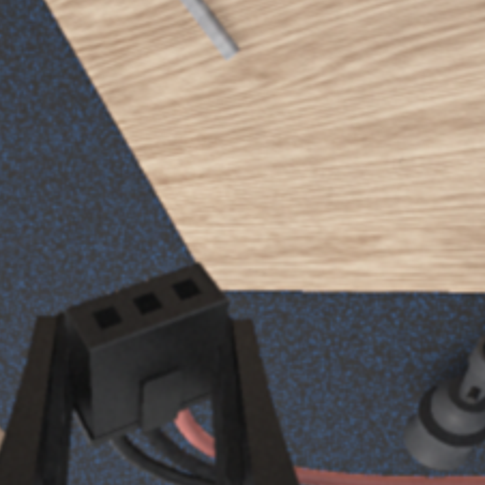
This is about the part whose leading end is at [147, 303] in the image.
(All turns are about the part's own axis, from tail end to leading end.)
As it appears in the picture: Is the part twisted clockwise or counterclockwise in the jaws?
counterclockwise
